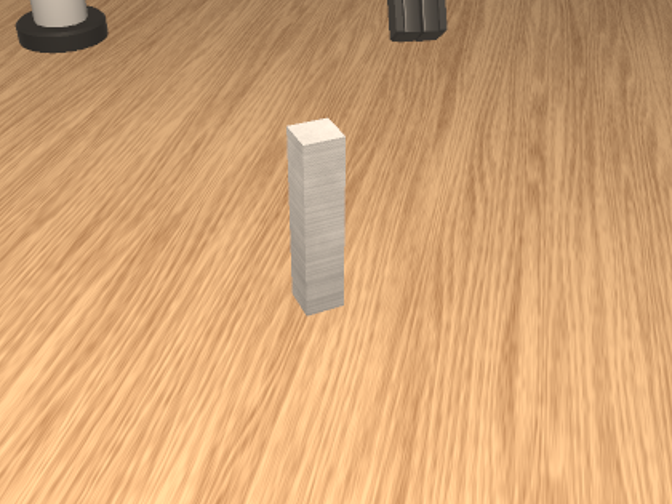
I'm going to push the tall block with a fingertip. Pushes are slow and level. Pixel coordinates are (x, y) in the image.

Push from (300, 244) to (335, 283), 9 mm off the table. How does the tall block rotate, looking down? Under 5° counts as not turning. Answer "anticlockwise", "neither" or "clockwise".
clockwise
